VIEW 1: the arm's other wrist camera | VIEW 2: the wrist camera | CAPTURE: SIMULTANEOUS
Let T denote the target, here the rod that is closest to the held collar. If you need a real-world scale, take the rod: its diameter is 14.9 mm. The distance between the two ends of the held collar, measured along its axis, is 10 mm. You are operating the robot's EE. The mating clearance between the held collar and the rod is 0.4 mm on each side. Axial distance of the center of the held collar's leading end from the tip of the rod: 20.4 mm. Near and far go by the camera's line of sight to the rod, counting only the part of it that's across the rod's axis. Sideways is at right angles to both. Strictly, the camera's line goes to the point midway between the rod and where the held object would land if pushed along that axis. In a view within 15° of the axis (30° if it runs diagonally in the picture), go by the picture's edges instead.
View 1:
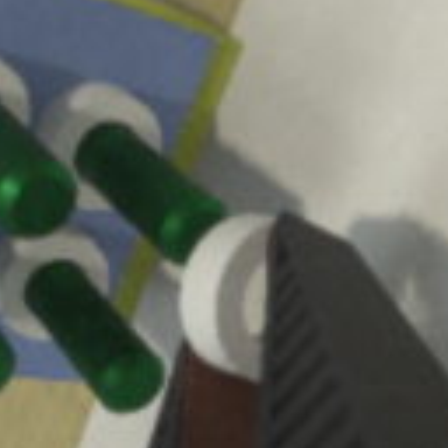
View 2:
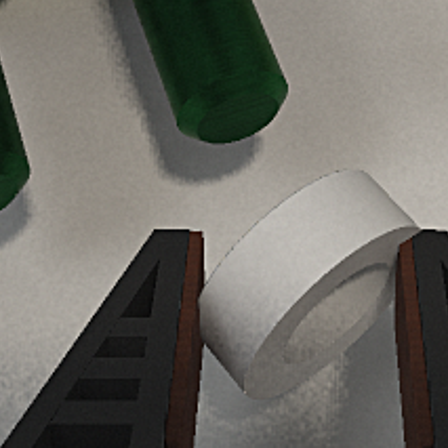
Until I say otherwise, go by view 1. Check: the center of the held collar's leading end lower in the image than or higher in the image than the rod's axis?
Lower
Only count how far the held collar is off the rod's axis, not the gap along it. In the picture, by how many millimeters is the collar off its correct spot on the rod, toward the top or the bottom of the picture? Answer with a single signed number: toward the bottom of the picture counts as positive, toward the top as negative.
+2 mm
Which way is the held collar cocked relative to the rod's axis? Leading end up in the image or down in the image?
Down
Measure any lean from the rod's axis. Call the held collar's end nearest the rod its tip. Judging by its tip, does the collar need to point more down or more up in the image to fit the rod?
up
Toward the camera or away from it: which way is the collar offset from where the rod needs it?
Toward
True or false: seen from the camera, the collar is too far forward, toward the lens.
True
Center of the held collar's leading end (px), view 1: [245, 292]
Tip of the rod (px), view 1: [200, 236]
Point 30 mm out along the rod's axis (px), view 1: [294, 315]
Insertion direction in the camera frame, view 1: [-0.56, -0.30, 0.77]
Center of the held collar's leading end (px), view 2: [284, 253]
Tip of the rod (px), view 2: [238, 119]
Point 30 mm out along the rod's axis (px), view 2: [321, 335]
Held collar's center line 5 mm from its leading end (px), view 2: [311, 284]
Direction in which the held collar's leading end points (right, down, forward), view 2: [-0.64, -0.61, 0.47]
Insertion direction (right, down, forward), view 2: [-0.35, -0.75, 0.56]
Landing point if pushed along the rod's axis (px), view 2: [228, 109]
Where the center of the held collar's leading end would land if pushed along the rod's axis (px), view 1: [186, 240]
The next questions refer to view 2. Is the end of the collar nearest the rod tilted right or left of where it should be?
left
